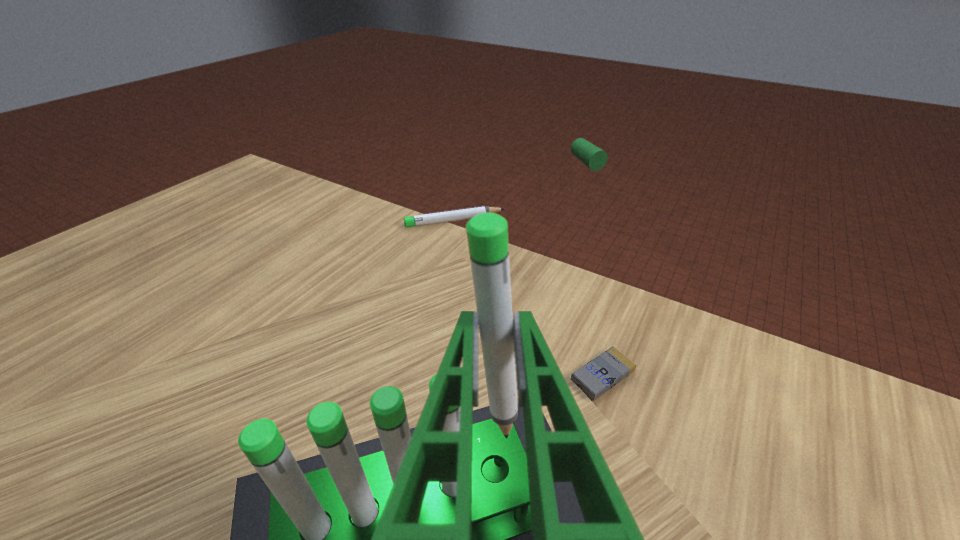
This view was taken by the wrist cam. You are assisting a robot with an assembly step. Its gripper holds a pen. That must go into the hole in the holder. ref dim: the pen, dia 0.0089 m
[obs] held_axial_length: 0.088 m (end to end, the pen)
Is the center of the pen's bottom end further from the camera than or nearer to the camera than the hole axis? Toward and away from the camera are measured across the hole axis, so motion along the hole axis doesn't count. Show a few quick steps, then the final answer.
Bottom at (506, 437), hole at (494, 468)
Gap along the axis ≈ 21.0 mm
Pushed straight in, it lands at (504, 466)
Its miss has a component of 3.2 px further from the camera
Scale that way ≈ 2.64 px/mm
Offset = 3.2 / 2.64 = 1.2 mm
So: Further
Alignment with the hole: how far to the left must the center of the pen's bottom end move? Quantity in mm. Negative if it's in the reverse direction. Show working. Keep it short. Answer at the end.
Bottom at (506, 437), hole at (494, 468)
Gap along the axis ≈ 21.0 mm
Pushed straight in, it lands at (504, 466)
Its miss has a component of 9.2 px to the right
Scale that way ≈ 2.68 px/mm
Offset = 9.2 / 2.68 = 3.4 mm
So: 3.4
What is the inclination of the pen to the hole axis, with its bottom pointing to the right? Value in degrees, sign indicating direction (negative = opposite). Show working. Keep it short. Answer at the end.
Bottom at (506, 437)
50 mm back along its center line: (497, 340)
If it were straight, that would be at (513, 340)
The difference has a component of 16.4 px to the left
At about 3.71 px/mm, that's 16.4 / 3.71 = 4.4 mm
Its upper end leans asin(4.4 / 50) = 5° that way, so its bottom points to the right
So: 5
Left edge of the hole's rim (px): (482, 467)
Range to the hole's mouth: 17.6 cm
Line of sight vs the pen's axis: 29°
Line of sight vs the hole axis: 26°
